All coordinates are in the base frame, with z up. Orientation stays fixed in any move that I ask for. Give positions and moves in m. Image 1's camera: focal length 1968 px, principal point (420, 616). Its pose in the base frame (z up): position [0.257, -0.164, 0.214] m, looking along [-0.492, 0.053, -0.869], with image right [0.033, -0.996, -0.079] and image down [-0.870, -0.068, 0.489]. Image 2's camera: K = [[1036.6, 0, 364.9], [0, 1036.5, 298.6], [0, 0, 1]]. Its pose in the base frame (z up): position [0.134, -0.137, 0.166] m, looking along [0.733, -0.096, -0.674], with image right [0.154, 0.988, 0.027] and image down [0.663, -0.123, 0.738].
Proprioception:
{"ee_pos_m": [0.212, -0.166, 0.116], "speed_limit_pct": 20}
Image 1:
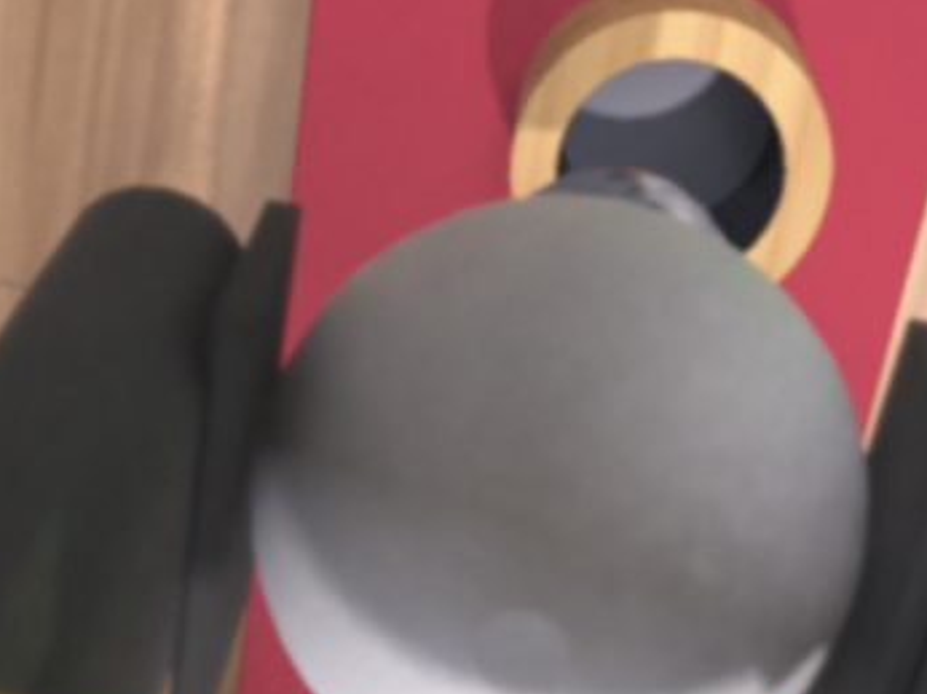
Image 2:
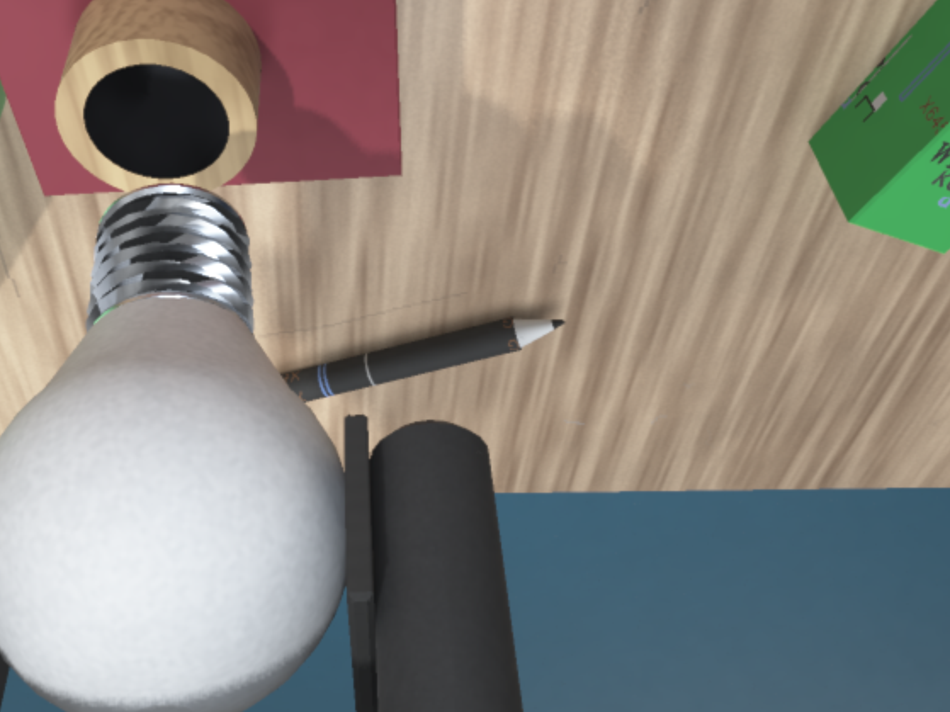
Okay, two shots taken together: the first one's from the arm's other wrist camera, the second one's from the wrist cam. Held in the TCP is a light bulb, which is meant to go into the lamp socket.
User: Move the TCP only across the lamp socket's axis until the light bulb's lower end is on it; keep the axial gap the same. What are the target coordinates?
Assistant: [0.213, -0.171, 0.116]
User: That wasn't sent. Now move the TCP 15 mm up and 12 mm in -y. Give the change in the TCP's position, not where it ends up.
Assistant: [0.000, -0.012, 0.015]
